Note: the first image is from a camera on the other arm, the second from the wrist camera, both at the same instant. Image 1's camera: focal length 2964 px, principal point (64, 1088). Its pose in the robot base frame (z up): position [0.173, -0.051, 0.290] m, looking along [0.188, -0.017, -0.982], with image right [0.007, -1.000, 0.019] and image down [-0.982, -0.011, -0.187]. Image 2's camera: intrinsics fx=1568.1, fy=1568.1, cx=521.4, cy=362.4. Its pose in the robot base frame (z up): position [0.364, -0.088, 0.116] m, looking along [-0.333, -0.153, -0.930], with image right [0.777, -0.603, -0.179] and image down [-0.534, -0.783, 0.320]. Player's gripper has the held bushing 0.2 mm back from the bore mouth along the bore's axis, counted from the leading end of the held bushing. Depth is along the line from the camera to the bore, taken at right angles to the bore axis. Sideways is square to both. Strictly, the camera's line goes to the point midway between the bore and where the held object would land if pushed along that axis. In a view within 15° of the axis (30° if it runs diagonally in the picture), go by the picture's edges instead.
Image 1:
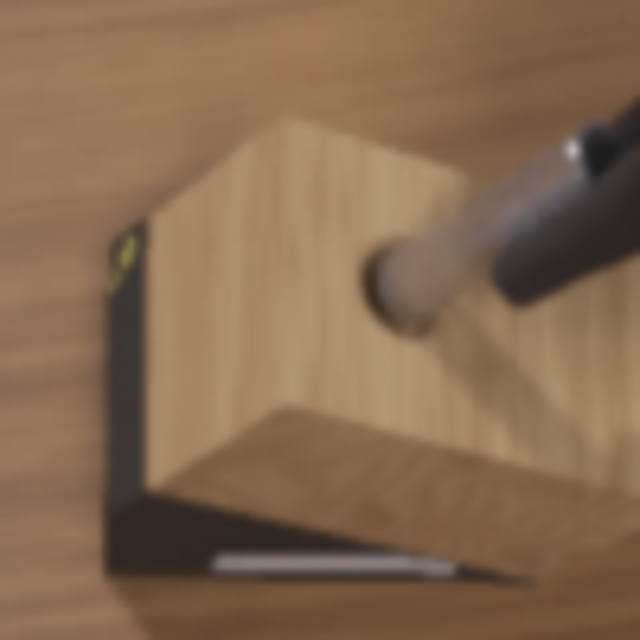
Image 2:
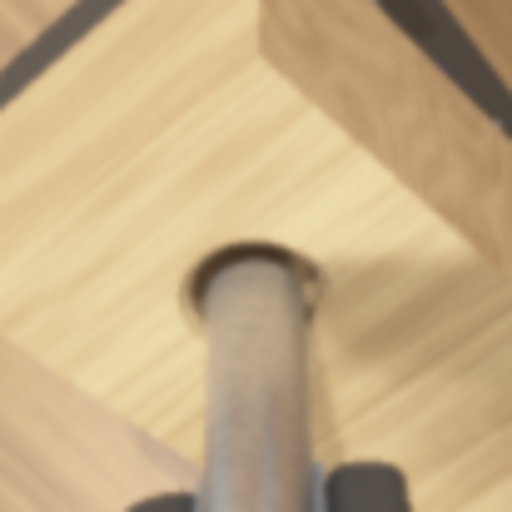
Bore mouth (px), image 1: (405, 289)
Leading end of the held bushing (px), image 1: (405, 287)
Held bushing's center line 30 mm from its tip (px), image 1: (597, 164)
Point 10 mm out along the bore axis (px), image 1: (465, 250)
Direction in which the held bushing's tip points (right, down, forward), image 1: [-0.50, 0.16, 0.85]
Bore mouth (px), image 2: (256, 300)
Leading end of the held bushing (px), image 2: (256, 300)
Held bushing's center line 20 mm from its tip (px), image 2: (259, 489)
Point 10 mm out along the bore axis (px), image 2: (258, 388)
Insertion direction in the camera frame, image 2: [-0.14, -0.66, 0.74]
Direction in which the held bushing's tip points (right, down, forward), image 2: [-0.13, -0.66, 0.74]
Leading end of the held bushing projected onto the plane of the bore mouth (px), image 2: (256, 298)
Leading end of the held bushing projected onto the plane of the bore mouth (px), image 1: (404, 288)
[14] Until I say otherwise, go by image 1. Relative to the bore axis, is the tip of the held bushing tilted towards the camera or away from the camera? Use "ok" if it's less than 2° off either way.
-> ok
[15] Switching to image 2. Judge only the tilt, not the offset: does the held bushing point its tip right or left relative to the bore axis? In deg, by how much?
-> 0°
